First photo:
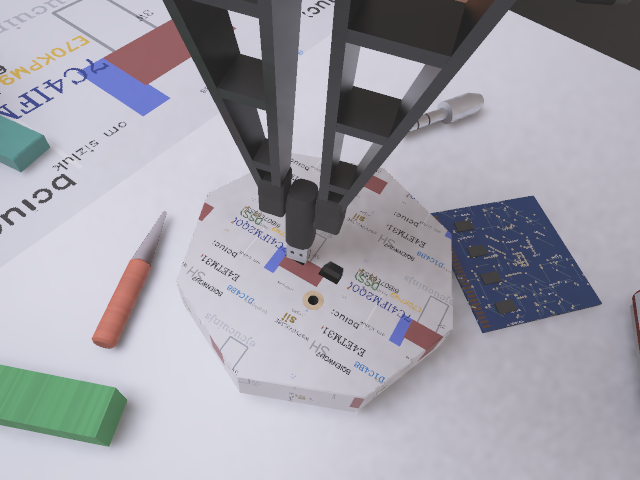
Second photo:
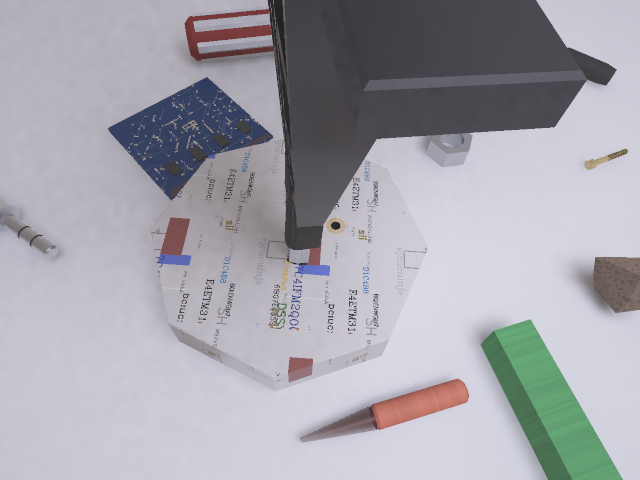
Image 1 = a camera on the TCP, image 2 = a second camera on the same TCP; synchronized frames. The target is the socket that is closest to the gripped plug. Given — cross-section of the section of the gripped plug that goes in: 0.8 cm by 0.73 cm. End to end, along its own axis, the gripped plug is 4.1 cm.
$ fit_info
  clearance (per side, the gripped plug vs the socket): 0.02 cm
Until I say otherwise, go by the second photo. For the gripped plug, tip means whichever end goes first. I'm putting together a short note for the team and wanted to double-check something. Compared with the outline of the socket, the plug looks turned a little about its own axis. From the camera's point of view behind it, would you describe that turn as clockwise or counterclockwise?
Counterclockwise
